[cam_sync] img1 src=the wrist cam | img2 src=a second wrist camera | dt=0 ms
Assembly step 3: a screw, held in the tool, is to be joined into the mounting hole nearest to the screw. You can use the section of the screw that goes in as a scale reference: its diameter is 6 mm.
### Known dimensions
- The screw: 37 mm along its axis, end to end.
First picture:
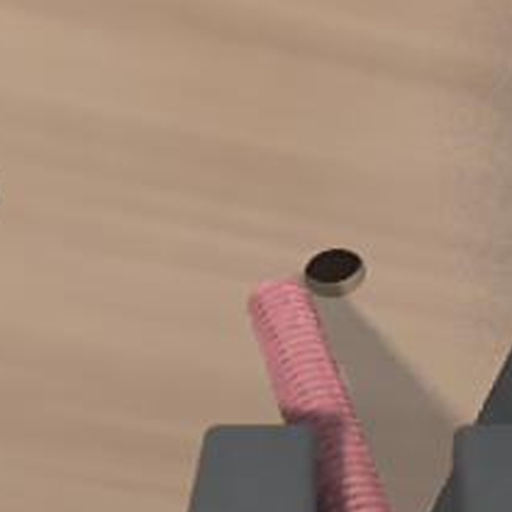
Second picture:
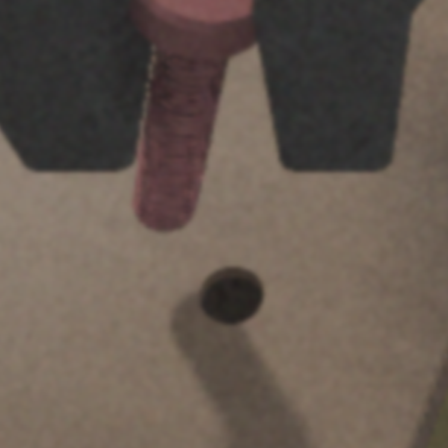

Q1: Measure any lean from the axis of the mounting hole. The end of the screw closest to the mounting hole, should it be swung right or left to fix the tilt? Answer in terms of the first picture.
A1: It should be swung right.

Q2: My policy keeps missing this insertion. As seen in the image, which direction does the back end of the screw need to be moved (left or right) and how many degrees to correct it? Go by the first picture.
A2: Left, 9 degrees

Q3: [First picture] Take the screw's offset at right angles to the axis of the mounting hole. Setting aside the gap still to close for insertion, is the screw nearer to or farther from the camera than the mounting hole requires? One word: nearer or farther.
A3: nearer

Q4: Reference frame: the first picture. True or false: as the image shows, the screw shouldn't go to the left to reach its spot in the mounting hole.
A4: True

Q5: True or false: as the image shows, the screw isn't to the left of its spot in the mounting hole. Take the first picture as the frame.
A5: False
